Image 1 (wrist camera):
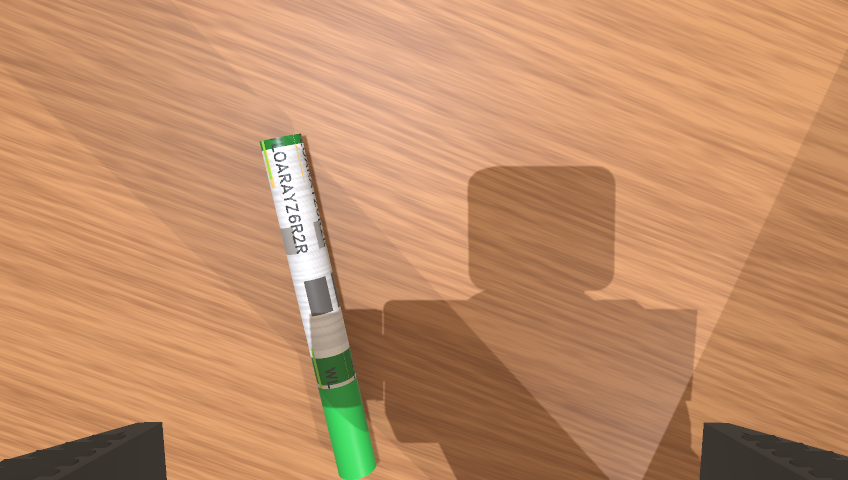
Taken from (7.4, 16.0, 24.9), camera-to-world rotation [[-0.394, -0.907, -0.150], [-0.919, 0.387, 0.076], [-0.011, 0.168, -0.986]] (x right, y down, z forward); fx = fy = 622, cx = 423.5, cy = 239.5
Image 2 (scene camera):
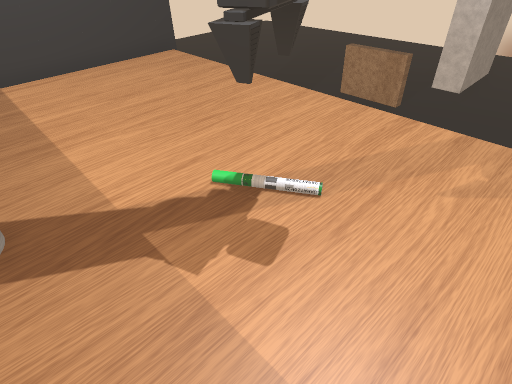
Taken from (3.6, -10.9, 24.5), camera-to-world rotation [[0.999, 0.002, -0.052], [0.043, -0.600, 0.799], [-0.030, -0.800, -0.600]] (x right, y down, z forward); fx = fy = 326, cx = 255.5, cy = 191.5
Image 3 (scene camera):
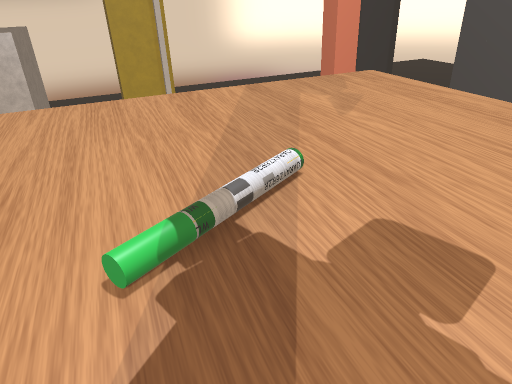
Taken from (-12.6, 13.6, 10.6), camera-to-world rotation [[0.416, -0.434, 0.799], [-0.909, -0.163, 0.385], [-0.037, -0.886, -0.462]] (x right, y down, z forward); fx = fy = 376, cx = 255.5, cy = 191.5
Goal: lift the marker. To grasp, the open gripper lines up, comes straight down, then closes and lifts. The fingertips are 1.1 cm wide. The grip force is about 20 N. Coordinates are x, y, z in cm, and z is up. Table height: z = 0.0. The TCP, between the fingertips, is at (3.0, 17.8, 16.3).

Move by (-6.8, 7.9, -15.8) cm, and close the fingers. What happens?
It's held firmly, and lifts cleanly.
